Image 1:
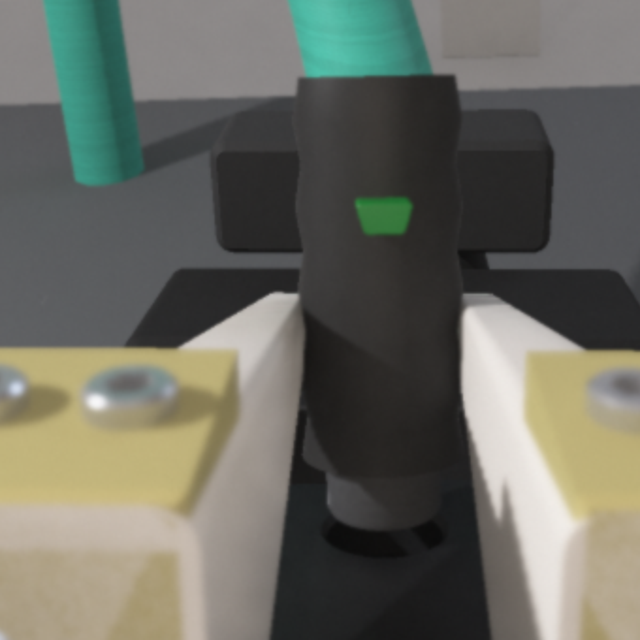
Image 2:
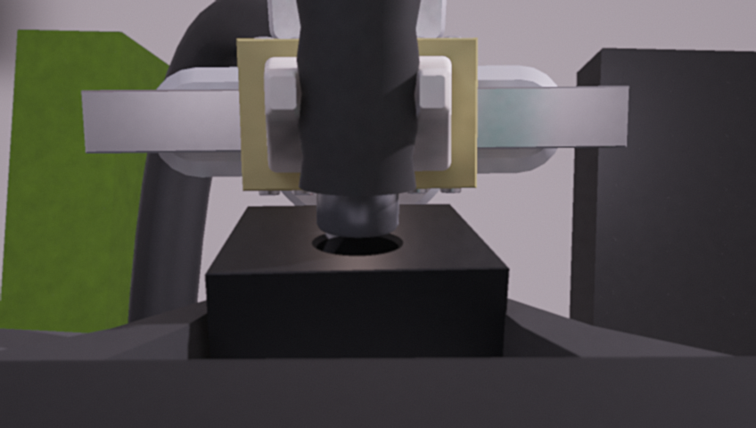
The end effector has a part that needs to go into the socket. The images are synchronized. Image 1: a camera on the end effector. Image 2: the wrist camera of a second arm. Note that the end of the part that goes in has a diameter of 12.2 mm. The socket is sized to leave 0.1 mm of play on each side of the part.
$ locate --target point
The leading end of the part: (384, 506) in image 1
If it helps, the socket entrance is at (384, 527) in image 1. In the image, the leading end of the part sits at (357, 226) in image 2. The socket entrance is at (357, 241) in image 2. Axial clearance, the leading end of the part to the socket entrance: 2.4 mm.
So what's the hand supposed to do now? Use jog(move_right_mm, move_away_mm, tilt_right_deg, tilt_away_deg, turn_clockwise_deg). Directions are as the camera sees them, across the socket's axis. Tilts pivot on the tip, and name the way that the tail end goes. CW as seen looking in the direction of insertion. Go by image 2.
jog(0.0, 0.0, 0, 0, 0)
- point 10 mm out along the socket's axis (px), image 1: (383, 438)
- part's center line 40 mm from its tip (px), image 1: (377, 132)
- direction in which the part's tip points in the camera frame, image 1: [0.02, 0.99, 0.15]
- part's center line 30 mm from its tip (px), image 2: (358, 13)
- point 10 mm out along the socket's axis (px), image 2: (357, 176)
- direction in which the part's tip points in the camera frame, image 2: [-0.01, 0.97, 0.24]
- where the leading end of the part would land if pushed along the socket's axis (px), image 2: (357, 241)
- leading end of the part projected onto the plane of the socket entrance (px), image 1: (384, 527)
